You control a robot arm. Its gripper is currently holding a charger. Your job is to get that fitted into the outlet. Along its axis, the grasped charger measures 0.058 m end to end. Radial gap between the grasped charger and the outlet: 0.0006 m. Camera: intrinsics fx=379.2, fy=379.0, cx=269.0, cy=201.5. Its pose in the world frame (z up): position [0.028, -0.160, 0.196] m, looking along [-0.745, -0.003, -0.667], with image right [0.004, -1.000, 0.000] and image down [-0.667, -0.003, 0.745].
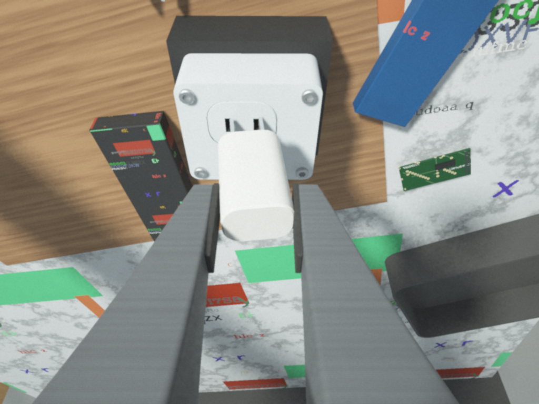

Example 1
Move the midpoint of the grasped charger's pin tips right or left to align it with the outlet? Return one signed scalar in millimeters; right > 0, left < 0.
-1.6
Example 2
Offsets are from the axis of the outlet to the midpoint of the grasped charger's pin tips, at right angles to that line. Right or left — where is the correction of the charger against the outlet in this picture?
Left
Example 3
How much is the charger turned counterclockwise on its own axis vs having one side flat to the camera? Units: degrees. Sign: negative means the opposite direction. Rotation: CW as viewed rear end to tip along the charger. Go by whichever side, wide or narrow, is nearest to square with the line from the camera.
-3
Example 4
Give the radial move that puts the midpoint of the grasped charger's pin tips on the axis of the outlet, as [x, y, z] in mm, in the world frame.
[-1.9, 1.8, 0.0]
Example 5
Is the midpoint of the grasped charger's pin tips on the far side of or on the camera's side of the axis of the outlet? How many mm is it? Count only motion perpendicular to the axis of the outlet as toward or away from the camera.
camera's side, 2.1 mm
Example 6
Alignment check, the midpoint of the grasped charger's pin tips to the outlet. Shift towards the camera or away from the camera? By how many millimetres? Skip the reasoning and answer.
away, 2.1 mm
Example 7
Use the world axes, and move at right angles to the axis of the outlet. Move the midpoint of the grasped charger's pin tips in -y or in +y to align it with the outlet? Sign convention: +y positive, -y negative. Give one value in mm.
+1.8
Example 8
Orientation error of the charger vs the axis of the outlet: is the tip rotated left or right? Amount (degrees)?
left, 6°
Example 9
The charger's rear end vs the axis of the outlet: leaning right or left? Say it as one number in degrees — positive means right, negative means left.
+6
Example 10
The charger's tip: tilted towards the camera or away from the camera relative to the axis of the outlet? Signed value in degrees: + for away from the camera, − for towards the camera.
+1
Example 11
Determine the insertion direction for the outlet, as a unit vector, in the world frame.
[0.00, 0.00, -1.00]
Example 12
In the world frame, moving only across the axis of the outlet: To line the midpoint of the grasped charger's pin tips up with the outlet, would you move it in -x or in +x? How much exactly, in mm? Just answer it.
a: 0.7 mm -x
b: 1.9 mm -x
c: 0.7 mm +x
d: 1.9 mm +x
b
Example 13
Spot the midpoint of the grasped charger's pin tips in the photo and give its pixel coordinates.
(246, 123)
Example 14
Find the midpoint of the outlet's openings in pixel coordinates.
(242, 125)
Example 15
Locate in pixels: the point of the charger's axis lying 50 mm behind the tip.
(256, 206)
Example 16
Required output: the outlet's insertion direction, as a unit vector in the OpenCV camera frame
[0.00, -0.74, 0.67]
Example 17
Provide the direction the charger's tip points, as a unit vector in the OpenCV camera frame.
[-0.11, -0.74, 0.67]
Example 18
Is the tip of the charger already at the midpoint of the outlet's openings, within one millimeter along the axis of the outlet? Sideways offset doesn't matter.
yes
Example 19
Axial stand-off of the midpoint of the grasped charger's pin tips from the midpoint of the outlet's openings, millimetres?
0.9 mm
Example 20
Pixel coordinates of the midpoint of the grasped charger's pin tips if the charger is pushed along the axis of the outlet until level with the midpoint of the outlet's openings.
(246, 121)
